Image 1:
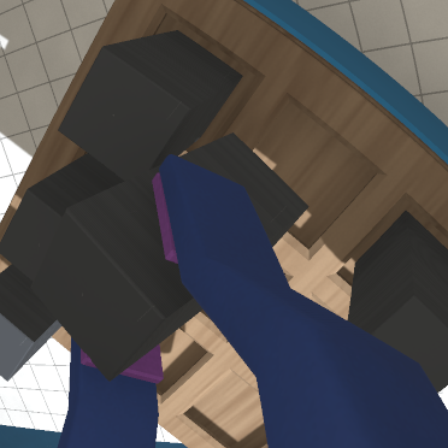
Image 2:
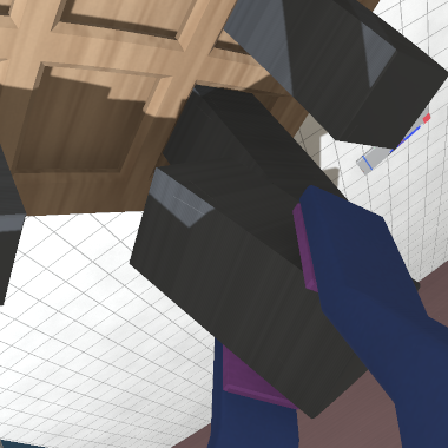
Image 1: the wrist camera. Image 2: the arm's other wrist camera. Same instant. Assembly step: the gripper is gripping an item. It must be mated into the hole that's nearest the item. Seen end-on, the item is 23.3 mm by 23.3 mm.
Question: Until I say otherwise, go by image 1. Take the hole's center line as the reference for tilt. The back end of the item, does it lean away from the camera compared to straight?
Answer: Yes
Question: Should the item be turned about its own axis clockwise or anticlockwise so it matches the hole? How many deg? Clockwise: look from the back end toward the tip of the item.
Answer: 0.0°
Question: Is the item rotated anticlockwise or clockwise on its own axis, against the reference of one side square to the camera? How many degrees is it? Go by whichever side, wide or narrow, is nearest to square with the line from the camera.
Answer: anticlockwise, 15.3°
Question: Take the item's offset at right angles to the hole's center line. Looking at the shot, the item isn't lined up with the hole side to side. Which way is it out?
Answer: Left
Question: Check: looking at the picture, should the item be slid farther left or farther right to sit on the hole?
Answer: Farther right
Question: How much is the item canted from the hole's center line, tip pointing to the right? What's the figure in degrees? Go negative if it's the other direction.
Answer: 15.2
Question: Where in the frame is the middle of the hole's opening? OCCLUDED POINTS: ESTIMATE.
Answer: [300, 180]
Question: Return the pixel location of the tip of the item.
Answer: [245, 202]
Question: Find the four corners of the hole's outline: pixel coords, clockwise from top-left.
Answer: [288, 102], [377, 175], [307, 252], [226, 185]
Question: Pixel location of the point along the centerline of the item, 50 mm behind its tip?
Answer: [93, 298]
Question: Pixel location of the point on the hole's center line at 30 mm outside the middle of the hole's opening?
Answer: [283, 219]
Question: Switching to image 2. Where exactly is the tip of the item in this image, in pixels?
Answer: [179, 207]
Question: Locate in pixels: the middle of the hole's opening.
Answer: [88, 128]
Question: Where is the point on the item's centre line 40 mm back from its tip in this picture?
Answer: [323, 315]
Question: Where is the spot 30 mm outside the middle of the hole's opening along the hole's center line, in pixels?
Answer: [135, 210]
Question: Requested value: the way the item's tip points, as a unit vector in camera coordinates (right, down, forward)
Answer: [-0.71, -0.57, 0.42]
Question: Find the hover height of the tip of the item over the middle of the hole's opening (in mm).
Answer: 31.8 mm
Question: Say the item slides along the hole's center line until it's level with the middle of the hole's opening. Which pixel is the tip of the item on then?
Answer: [124, 124]
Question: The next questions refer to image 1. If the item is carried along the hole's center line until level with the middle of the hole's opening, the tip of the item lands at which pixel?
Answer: [269, 163]
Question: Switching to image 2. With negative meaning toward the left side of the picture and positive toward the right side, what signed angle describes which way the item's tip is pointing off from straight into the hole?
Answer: -17.4°
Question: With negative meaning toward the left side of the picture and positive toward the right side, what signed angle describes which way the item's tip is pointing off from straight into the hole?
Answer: -17.4°
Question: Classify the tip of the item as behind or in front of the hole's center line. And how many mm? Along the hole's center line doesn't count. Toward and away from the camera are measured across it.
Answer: behind, 5.2 mm
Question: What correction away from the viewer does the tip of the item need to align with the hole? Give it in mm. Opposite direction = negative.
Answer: -5.2
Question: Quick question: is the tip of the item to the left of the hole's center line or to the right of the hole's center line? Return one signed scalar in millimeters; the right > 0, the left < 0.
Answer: 8.4
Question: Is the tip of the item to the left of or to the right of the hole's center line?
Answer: right
